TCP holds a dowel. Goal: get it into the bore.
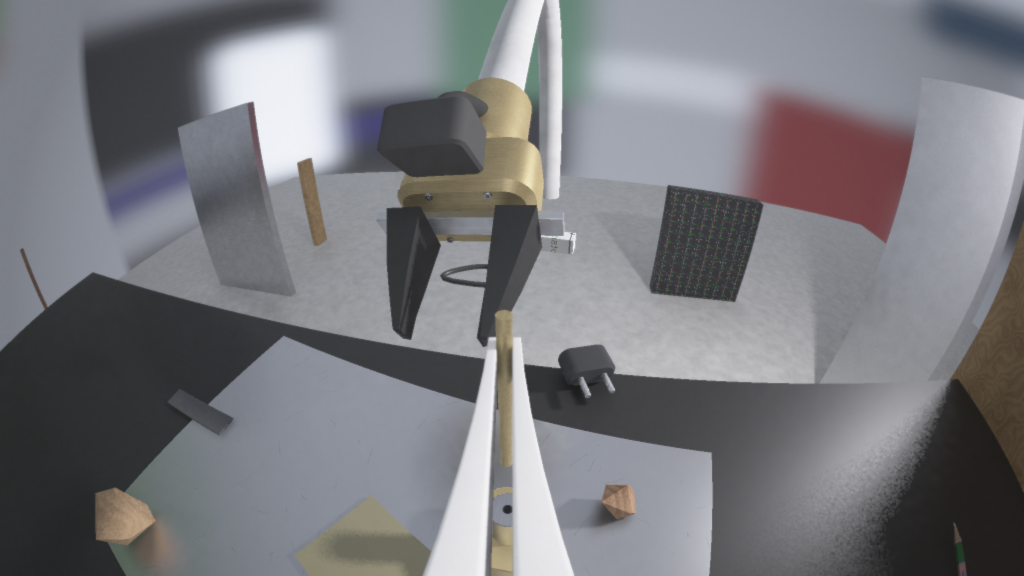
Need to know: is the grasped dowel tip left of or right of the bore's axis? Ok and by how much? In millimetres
0 mm
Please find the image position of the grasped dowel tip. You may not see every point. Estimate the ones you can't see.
(506, 462)
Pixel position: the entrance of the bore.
(507, 509)
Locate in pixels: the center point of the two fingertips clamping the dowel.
(504, 349)
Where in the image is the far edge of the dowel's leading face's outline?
(506, 457)
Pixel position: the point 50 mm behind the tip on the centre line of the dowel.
(504, 358)
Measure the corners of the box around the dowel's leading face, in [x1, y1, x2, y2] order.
[500, 457, 512, 467]
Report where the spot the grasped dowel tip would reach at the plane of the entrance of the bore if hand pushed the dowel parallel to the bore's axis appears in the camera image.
(507, 509)
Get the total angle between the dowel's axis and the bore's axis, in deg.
0°
